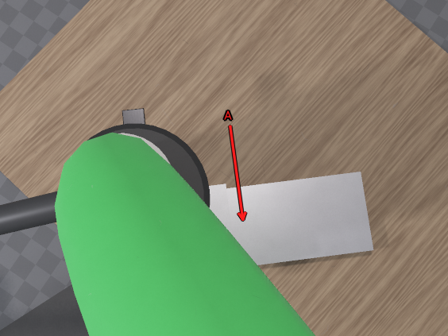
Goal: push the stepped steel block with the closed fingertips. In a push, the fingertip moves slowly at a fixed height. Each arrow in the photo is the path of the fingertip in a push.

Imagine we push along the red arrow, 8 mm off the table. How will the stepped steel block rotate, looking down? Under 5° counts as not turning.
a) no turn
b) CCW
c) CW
a
